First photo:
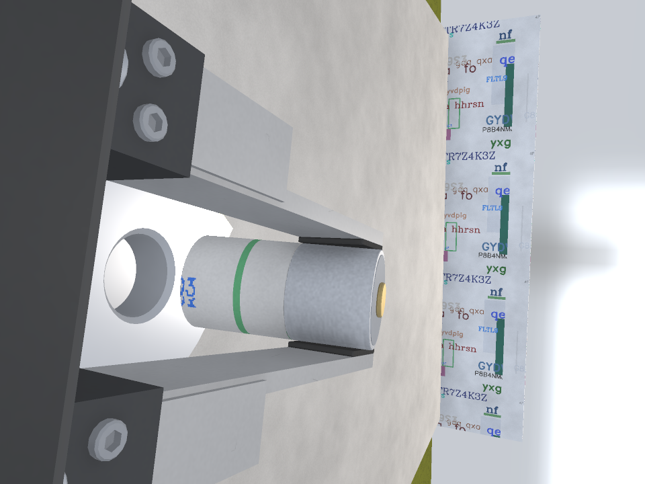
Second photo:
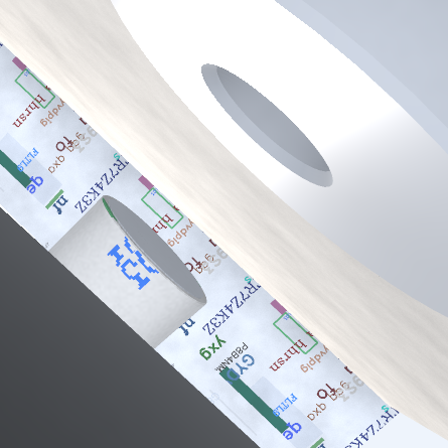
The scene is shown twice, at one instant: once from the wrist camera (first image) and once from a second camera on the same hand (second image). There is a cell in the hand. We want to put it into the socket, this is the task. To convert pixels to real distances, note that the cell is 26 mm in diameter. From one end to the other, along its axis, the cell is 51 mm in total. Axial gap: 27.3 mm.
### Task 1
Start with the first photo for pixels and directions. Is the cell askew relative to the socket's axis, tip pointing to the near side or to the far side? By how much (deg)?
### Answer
10 deg to the near side

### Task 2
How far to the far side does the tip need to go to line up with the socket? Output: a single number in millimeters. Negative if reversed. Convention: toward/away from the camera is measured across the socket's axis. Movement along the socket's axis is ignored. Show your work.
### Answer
The first photo: tip at [203, 280], socket at [142, 275]
The second photo: tip at [156, 247], socket at [265, 126]
Let g be the gap along the axis, d the offset away from the first photo's camera, and s the offset downward in the first photo
s ≈ -0.2 mm
In the first photo it looks 16.2 mm out along the axis: 0.72 g + 0.69 d = 16.2
In the second photo it looks 25.7 mm out along the axis: 0.98 g + 0.21 d - 0.04 s = 25.7
Solving: g = 27.3 mm, d = -5.0 mm
Answer: 5.0
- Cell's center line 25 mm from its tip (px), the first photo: [286, 289]
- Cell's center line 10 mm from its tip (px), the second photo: [115, 286]
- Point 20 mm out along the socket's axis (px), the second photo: [181, 213]
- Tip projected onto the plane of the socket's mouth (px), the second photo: [274, 126]
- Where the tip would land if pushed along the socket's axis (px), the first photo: [130, 274]

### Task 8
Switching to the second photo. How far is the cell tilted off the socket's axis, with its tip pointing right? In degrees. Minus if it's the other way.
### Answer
3

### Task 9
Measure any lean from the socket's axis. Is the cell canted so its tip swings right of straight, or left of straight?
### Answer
Right
